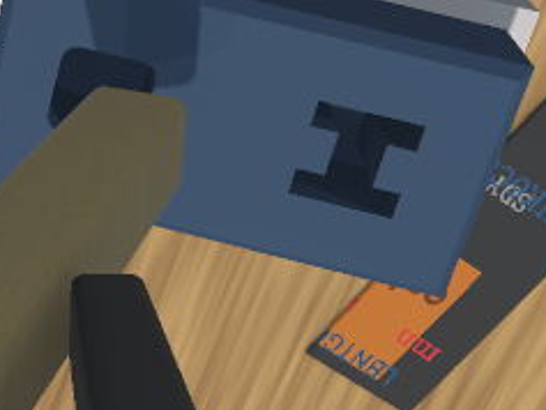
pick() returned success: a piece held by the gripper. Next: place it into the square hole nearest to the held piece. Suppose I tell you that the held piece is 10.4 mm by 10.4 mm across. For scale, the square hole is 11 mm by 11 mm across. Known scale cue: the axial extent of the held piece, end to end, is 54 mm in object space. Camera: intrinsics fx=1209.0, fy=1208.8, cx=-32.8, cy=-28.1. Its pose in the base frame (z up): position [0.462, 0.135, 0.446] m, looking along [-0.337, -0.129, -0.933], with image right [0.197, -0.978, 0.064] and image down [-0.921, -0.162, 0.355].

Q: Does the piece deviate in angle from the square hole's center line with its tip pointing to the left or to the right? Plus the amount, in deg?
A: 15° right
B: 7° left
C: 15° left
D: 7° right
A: A
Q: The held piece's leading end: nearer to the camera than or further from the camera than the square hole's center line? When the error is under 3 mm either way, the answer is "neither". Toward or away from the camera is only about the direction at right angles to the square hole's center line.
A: neither
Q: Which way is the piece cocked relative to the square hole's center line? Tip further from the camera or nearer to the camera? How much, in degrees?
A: Further, 4°
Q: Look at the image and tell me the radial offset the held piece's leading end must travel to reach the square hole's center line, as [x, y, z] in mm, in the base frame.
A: [-1.0, 3.9, -0.8]
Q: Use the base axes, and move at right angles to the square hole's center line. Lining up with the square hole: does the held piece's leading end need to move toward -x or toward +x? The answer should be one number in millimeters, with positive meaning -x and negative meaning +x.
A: 1.0
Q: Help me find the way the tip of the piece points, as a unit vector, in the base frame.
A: [-0.03, -0.47, -0.88]
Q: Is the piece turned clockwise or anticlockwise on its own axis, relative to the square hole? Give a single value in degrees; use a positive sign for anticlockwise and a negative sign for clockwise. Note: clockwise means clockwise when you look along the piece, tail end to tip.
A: 11
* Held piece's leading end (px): [136, 137]
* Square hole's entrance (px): [100, 97]
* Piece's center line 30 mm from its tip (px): [39, 257]
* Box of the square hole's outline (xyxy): [43, 43, 159, 151]
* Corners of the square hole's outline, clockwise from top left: [64, 43], [159, 66], [136, 151], [43, 128]
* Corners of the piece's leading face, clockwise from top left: [91, 83], [188, 98], [181, 192], [87, 174]
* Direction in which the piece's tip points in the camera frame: [0.40, -0.21, 0.89]
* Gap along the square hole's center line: 10.0 mm
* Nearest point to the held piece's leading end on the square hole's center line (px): [97, 136]
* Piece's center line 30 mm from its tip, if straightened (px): [132, 296]
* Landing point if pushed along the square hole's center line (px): [137, 98]
